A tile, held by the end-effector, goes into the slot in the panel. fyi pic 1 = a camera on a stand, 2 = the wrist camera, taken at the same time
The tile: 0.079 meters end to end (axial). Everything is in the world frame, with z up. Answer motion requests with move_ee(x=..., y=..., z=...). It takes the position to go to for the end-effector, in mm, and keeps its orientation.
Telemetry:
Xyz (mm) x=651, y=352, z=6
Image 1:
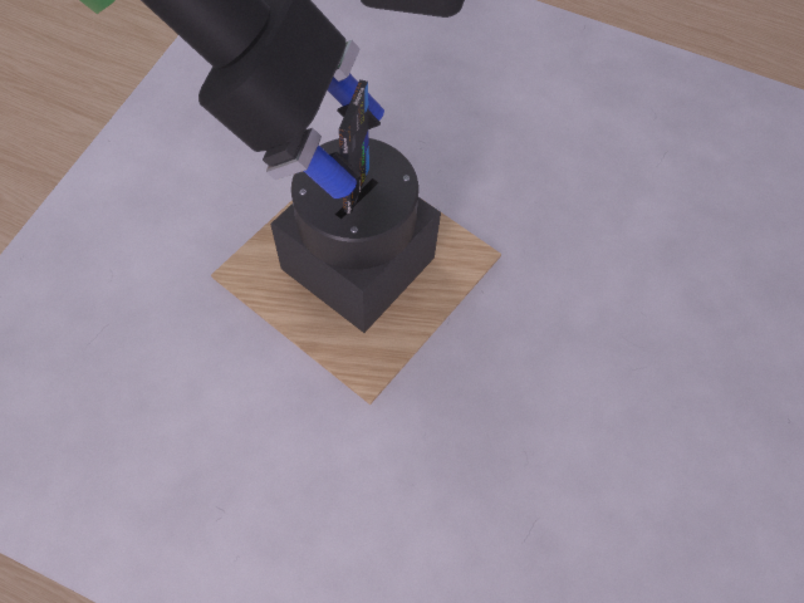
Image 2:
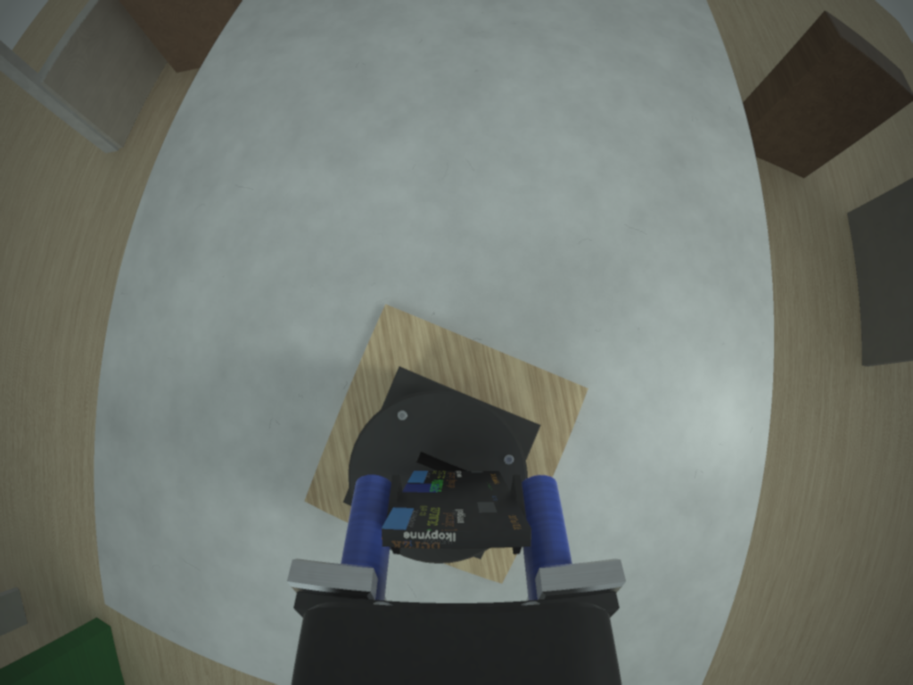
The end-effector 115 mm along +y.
move_ee(x=651, y=467, z=6)
